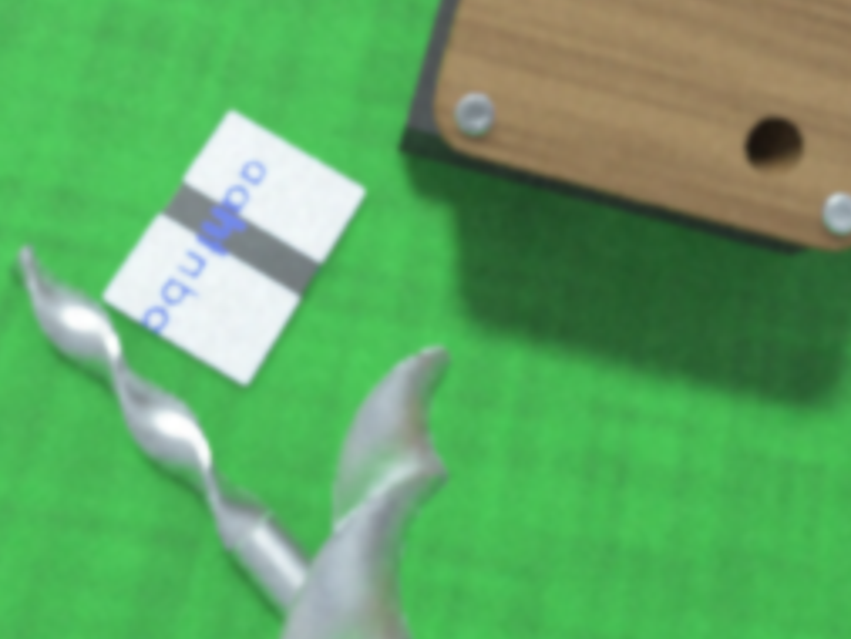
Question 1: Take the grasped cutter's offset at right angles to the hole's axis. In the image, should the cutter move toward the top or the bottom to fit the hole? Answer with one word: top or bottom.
top
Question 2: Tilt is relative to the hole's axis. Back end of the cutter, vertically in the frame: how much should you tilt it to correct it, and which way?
3°, up
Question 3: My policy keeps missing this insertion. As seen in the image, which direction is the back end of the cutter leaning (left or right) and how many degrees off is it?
Left, 3 degrees
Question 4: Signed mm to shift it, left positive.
-44 mm
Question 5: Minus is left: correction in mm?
44 mm
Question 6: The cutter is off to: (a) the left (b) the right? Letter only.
a
